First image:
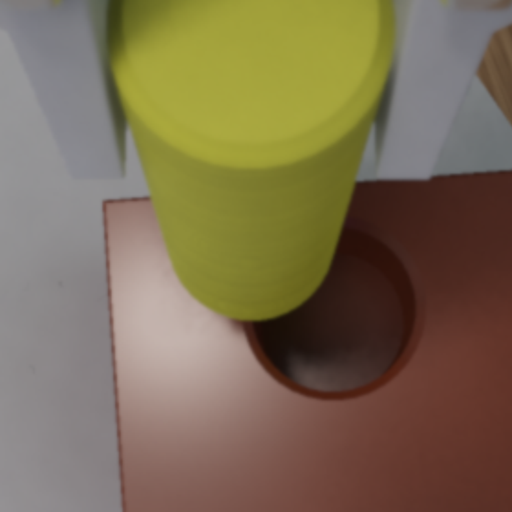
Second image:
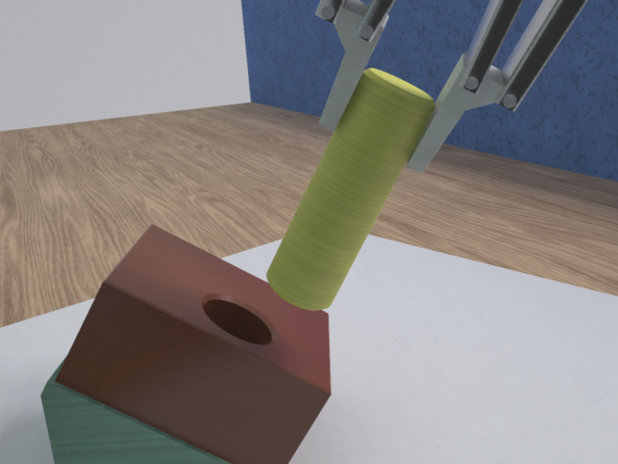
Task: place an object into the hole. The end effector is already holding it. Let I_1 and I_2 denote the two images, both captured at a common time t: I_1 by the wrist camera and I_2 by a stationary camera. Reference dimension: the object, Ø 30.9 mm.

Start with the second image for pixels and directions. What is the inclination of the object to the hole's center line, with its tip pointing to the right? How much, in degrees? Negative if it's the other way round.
3
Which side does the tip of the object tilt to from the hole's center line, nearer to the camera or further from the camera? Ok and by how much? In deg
further, 5°
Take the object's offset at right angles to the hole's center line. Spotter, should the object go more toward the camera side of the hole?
No
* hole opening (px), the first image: (333, 308)
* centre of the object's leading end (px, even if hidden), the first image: (250, 239)
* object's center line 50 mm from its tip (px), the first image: (250, 156)
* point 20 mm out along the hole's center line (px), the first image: (334, 298)
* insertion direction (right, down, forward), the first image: [0.06, -0.03, 1.00]
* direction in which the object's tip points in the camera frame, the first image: [0.00, 0.06, 1.00]
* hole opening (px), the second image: (240, 318)
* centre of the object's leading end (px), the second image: (297, 291)
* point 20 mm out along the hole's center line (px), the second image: (260, 281)
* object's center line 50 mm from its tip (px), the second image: (347, 190)
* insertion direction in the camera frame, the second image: [-0.48, 0.84, 0.26]
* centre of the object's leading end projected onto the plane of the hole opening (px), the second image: (267, 343)
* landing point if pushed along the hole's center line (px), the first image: (258, 259)
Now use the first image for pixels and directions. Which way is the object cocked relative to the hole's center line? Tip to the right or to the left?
left
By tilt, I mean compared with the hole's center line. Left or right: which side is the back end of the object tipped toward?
Right
